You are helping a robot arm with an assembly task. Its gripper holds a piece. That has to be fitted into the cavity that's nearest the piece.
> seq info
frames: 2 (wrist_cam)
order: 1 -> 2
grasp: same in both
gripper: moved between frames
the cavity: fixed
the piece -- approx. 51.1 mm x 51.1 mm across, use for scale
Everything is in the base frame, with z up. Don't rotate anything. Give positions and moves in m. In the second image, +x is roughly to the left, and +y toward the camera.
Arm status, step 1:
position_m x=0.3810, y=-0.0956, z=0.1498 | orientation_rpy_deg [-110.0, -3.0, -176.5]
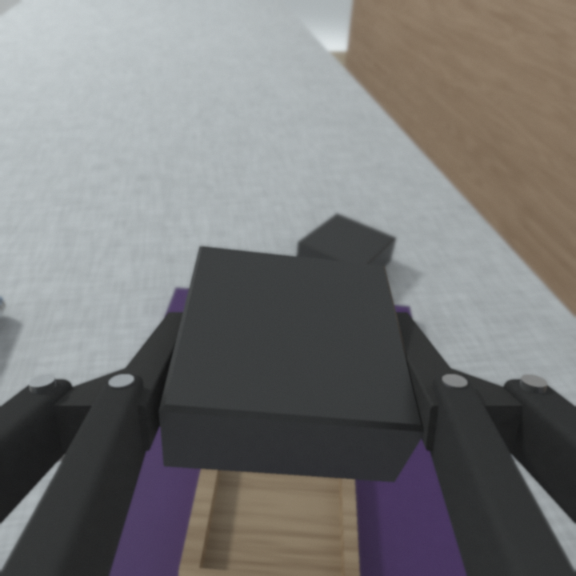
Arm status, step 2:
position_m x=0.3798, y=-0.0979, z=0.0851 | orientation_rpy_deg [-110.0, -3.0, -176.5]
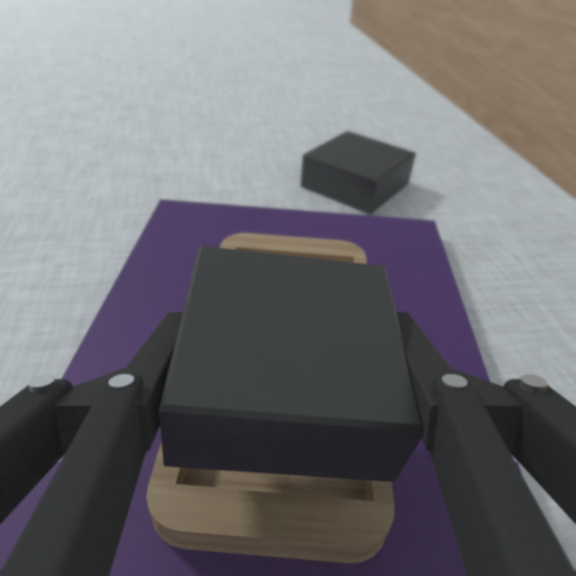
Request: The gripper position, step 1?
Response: x=0.3810, y=-0.0956, z=0.1498
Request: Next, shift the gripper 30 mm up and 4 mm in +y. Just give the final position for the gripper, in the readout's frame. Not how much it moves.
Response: x=0.3798, y=-0.0939, z=0.1151
